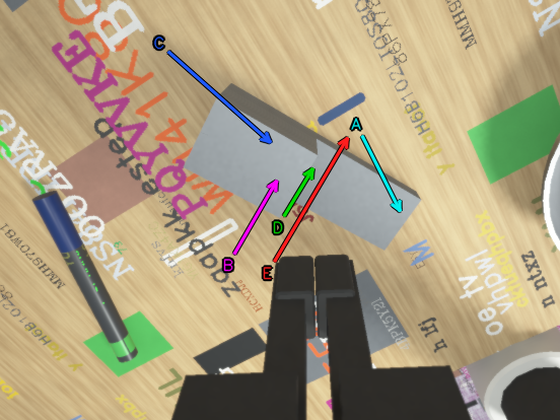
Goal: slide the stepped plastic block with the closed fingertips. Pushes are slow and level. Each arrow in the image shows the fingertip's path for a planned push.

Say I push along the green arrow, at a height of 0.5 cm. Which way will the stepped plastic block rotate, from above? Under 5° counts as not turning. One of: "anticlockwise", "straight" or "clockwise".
anticlockwise
